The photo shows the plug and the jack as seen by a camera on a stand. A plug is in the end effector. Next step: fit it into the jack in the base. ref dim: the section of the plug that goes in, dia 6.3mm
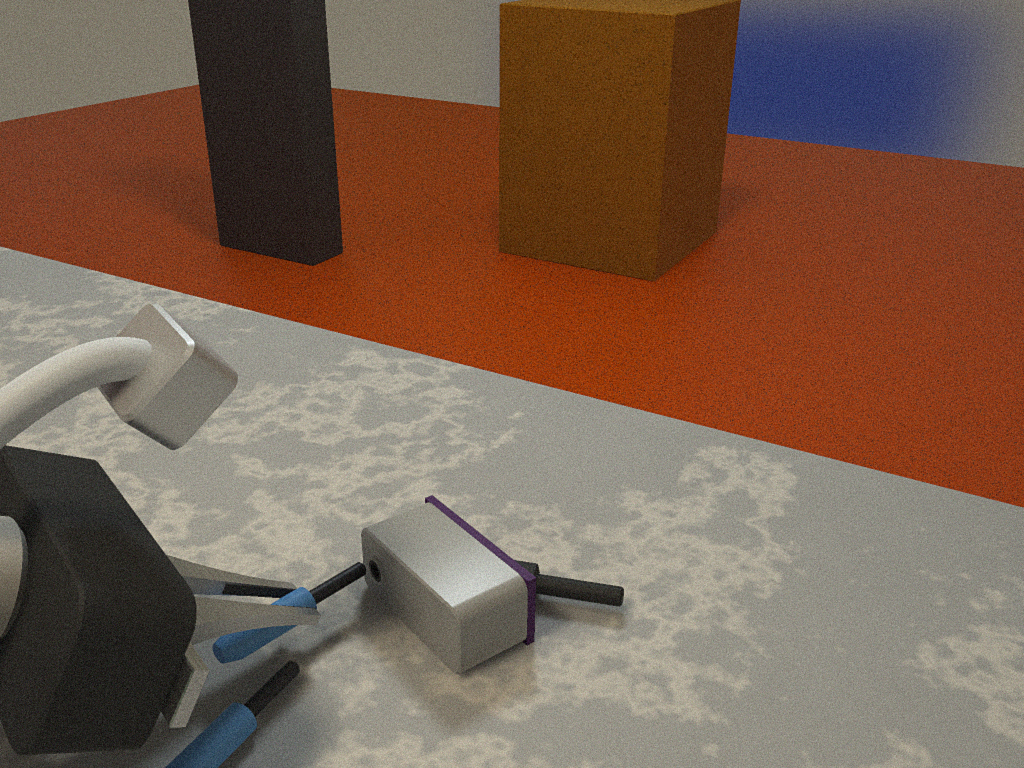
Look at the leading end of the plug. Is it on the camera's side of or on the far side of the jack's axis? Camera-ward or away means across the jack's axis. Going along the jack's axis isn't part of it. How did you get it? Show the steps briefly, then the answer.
Tip at [362, 567], jack at [375, 571]
Gap along the axis ≈ 3.0 mm
Pushed straight in, it lands at [369, 565]
Its miss has a component of 3.4 px away from the camera
Scale that way ≈ 0.88 px/mm
Offset = 3.4 / 0.88 = 3.9 mm
=> far side
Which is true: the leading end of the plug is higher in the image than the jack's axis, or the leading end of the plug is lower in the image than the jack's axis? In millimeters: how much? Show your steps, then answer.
Tip at [362, 567], jack at [375, 571]
Gap along the axis ≈ 3.0 mm
Pushed straight in, it lands at [369, 565]
Its miss has a component of 7.9 px up in the image
Scale that way ≈ 2.33 px/mm
Offset = 7.9 / 2.33 = 3.4 mm
=> higher, 3.4 mm
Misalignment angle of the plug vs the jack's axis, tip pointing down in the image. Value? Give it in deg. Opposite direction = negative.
-7
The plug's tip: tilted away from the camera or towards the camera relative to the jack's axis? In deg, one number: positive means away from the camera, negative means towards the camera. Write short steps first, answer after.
If it were straight, the plug would be seen about 69° from end-on
It's seen about 60° from end-on
Its rear end leans 69 - 60 = 9° towards the camera, so its tip points away from the camera
=> 9
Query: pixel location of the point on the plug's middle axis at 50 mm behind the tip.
[266, 625]
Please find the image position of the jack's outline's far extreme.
[372, 572]
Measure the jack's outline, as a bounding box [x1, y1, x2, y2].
[370, 563, 379, 578]
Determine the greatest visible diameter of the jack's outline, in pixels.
16 px
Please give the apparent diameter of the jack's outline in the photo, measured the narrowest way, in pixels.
6 px
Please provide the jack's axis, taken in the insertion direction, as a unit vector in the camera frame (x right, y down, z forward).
[0.79, -0.26, 0.55]
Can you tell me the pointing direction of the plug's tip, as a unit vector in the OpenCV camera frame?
[0.66, -0.33, 0.68]
